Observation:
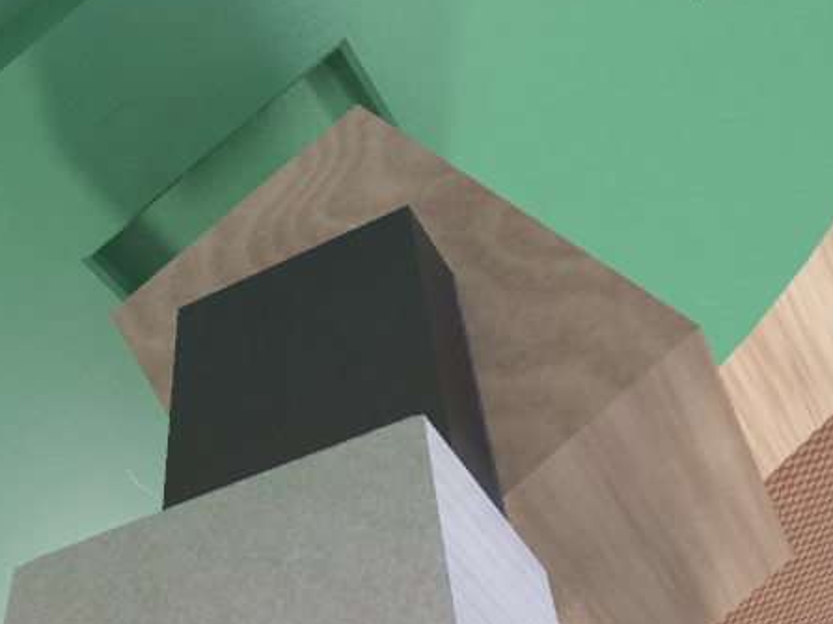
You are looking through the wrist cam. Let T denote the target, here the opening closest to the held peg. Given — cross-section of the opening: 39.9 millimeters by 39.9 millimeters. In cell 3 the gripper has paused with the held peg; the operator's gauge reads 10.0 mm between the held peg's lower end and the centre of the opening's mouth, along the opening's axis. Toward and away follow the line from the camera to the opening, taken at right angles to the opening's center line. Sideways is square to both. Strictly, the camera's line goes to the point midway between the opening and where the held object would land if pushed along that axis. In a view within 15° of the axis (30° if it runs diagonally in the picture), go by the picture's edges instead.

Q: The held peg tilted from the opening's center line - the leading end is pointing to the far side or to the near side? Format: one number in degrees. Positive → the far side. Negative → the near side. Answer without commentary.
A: 0
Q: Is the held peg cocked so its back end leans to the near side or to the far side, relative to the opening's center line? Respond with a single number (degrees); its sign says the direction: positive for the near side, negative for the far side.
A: 0
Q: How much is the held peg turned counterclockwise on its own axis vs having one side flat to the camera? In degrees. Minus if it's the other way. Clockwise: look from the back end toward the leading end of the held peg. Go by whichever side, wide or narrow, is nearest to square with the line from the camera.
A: -3
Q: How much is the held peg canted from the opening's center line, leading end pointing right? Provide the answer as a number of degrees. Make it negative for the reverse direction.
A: 0
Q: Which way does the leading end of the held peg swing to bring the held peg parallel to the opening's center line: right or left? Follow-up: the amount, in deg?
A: 0°
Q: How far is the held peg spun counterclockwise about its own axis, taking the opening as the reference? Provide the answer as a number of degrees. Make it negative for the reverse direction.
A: 0
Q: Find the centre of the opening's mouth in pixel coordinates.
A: (299, 258)
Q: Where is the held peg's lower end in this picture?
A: (313, 306)
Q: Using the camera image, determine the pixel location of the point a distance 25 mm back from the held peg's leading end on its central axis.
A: (414, 414)
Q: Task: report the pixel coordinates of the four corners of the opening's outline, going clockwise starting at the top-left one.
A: (91, 259), (342, 49), (469, 257), (264, 433)
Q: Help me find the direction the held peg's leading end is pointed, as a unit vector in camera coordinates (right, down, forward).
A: [-0.43, -0.46, 0.78]
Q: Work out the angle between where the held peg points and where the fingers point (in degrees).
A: 26
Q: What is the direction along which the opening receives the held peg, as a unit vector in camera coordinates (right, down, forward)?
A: [-0.43, -0.46, 0.78]
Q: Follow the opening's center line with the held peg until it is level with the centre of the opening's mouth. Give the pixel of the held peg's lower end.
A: (282, 272)
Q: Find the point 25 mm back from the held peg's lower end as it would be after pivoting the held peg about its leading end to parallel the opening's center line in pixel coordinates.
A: (414, 414)
